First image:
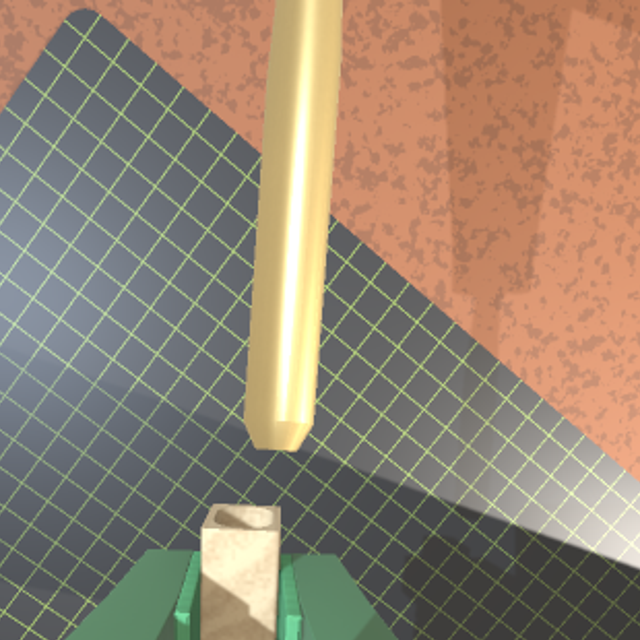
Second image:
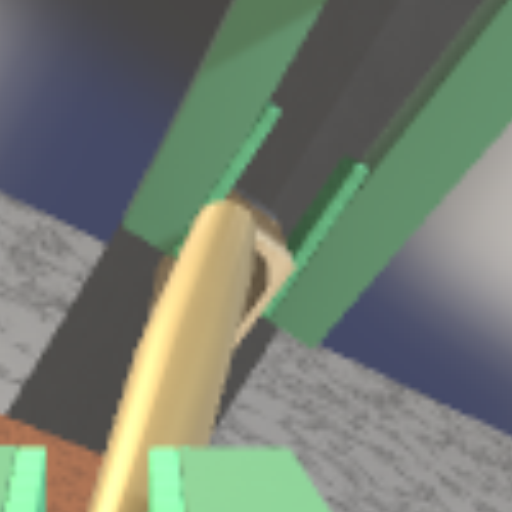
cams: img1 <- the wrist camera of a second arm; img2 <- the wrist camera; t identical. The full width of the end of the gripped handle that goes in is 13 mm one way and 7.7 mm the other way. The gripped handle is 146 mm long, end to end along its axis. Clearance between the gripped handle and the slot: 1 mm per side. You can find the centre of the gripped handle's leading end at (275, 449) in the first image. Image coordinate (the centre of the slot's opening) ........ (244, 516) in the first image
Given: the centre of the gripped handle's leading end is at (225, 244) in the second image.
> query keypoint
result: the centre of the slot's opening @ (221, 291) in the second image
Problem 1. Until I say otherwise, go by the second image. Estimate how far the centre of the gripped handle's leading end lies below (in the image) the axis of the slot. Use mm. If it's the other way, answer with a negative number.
-8.4
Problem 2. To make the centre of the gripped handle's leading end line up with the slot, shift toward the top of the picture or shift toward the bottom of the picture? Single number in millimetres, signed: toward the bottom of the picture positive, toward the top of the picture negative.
8.4
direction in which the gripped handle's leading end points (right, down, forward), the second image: [0.13, -0.29, 0.95]
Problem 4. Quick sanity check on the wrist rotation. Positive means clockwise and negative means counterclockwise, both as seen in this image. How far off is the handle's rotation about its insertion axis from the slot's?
-31°
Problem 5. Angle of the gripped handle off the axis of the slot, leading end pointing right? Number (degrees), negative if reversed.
6
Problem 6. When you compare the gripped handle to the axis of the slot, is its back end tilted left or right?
left
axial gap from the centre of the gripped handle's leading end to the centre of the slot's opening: 12.1 mm
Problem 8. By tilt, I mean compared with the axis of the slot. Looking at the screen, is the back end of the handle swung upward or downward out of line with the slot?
downward
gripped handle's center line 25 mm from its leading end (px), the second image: (205, 301)
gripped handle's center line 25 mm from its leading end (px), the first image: (287, 278)
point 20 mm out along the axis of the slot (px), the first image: (248, 393)
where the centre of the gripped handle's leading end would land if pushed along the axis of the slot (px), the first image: (272, 528)
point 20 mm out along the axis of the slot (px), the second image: (223, 323)
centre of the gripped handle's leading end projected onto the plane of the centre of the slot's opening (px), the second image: (223, 229)
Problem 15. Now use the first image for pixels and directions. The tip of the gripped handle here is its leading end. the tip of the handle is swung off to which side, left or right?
left
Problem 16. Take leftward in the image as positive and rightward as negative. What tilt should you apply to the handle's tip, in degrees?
-2°
